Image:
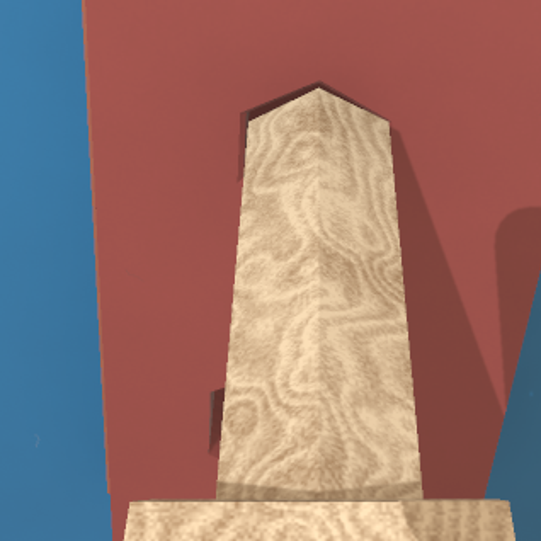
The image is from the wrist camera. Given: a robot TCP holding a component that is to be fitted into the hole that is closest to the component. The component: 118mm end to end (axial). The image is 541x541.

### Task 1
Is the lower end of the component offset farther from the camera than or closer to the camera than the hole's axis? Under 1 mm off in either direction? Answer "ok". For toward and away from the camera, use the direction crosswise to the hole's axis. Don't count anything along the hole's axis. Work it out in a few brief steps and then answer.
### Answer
Tip at (318, 150), hole at (313, 152)
Gap along the axis ≈ 6.3 mm
Pushed straight in, it lands at (318, 128)
Its miss has a component of 24.2 px closer to the camera
Scale that way ≈ 4.71 px/mm
Offset = 24.2 / 4.71 = 5.1 mm
So: Closer
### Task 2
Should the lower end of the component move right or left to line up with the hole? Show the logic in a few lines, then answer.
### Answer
Tip at (318, 150), hole at (313, 152)
Gap along the axis ≈ 6.3 mm
Pushed straight in, it lands at (318, 128)
Its miss has a component of 5.0 px right
Scale that way ≈ 5.78 px/mm
Offset = 5.0 / 5.78 = 0.9 mm
So: Left
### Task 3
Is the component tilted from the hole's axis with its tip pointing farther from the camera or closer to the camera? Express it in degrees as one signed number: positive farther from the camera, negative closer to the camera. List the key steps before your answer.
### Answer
Tip at (318, 150)
50 mm back along its center line: (319, 375)
If it were straight, that would be at (319, 375)
The difference has a component of 0.7 px farther from the camera
At about 5.32 px/mm, that's 0.7 / 5.32 = 0.1 mm
Its back end leans asin(0.1 / 50) = 0° that way
So: 0
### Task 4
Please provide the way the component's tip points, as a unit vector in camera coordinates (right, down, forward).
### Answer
[0.00, -0.57, 0.82]
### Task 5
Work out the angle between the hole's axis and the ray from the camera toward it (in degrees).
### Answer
36
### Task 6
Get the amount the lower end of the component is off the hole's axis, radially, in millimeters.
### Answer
5.2
